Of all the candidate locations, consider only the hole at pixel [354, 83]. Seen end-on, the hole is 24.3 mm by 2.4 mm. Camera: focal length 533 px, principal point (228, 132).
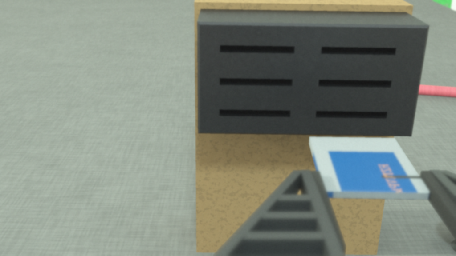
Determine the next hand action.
Tilt the held part's back end 2.0 degrees right, pivoting on its leading end. Shift the held part 0.0071 m right and 0.0074 m toward the top of the picture. Then guide it straight in.
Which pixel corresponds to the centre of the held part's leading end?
(351, 140)
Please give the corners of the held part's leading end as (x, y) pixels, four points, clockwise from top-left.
(309, 136), (394, 137), (393, 144), (309, 143)
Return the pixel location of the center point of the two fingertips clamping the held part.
(369, 178)
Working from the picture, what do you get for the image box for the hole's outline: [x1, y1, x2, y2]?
[318, 79, 391, 87]
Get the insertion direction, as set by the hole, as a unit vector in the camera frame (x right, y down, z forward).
[0.00, -0.38, 0.92]
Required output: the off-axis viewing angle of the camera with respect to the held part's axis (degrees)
25.5 degrees
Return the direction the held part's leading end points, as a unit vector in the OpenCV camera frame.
[0.04, -0.38, 0.92]
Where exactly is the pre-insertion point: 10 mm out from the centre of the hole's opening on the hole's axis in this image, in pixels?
(361, 92)
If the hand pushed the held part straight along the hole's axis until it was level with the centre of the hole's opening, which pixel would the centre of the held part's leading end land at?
(331, 104)
